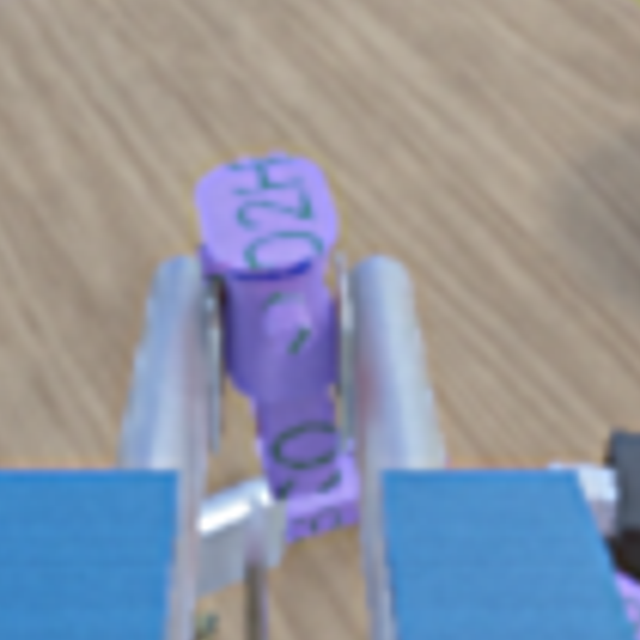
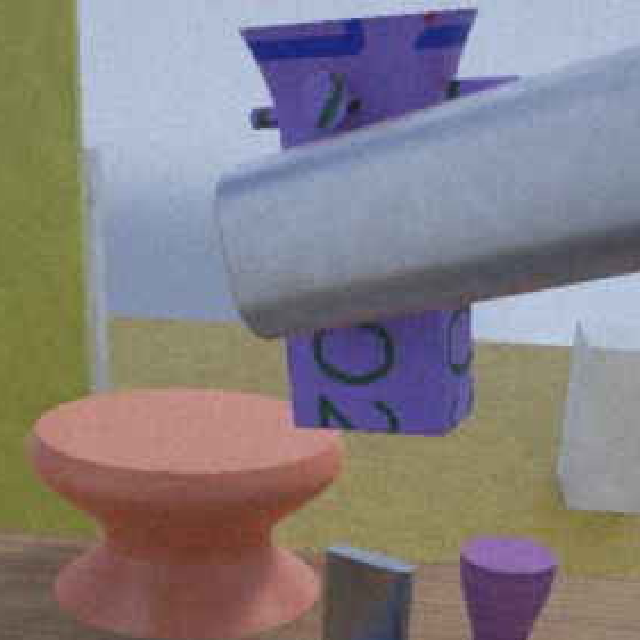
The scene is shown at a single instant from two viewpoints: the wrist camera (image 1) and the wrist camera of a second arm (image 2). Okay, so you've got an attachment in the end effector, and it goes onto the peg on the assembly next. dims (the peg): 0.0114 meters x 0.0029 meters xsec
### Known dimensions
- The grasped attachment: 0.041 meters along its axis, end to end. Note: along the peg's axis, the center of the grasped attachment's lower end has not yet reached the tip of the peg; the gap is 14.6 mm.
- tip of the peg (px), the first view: [255, 529]
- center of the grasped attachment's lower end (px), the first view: [296, 447]
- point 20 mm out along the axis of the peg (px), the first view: [253, 437]
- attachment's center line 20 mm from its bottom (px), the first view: [282, 337]
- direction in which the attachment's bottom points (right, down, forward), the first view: [0.10, 0.87, 0.48]
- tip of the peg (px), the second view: [369, 557]
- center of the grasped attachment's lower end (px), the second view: [384, 419]
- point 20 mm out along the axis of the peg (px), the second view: [381, 385]
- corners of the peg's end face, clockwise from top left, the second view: [322, 549], [335, 542], [418, 566], [406, 573]
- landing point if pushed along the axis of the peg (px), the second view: [376, 537]
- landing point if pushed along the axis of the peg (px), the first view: [295, 513]

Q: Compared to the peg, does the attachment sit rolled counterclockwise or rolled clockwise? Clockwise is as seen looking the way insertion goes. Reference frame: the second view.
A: counterclockwise

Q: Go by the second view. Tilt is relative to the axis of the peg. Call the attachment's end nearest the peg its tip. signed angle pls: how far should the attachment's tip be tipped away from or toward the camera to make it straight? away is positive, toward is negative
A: -2°

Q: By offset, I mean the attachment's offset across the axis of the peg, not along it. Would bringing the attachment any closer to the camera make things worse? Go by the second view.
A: No

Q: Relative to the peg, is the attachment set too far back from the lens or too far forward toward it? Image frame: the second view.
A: Too far back from the lens, 6.5 mm.

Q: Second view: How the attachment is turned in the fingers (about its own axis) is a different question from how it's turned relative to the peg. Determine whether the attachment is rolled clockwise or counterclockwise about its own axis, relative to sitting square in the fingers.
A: counterclockwise

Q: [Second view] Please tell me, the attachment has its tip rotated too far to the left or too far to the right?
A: Too far to the right.

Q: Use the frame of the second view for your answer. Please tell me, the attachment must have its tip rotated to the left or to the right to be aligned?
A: To the left.

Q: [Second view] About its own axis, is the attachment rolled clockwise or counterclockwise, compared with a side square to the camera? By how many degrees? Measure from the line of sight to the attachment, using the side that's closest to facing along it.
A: 23° clockwise
